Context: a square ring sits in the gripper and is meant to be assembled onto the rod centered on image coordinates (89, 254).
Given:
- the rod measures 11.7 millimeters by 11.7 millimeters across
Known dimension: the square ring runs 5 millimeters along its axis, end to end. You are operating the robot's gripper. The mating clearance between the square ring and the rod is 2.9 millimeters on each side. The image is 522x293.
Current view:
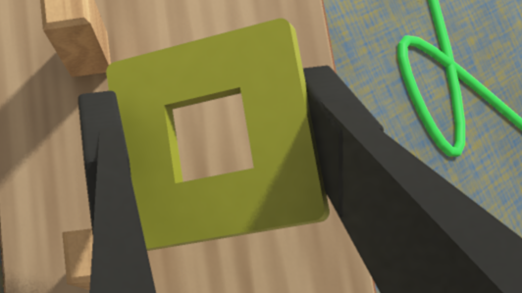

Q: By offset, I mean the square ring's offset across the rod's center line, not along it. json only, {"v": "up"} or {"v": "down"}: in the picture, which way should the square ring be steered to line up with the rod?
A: {"v": "down"}
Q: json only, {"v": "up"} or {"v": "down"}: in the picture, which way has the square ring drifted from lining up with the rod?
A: {"v": "up"}
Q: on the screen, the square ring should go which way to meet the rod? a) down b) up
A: a
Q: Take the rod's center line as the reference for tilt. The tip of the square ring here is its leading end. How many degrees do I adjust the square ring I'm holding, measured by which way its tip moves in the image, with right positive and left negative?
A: -18°
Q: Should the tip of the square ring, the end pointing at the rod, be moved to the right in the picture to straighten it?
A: No
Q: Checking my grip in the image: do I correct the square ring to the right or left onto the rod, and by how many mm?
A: Left, 29 mm
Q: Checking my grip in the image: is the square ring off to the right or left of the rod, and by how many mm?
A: Right, 29 mm
